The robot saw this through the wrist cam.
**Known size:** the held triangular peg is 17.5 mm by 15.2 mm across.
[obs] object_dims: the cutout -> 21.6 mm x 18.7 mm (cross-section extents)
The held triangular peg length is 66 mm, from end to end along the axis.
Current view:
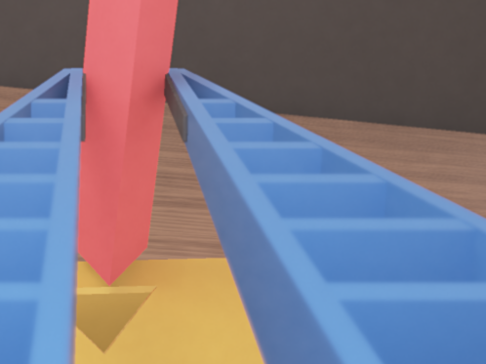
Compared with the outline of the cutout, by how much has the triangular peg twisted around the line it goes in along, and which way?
Clockwise, 2.9°.

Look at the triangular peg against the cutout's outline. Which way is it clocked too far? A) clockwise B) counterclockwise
A

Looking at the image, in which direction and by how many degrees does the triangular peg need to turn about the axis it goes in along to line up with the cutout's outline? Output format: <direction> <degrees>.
counterclockwise 2.9

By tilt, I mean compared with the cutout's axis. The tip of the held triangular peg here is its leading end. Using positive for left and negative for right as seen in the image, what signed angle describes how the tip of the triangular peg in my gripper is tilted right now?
5.2°

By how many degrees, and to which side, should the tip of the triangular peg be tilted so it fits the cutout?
5.2° to the right

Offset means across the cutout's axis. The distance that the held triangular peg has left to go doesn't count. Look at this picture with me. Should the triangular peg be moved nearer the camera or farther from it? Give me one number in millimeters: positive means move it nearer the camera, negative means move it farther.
+15.0 mm

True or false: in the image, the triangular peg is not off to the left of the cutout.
True

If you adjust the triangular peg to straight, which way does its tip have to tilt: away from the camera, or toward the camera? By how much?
Toward the camera, 4.5 degrees

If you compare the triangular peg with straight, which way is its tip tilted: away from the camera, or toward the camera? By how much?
Away from the camera, 4.5 degrees
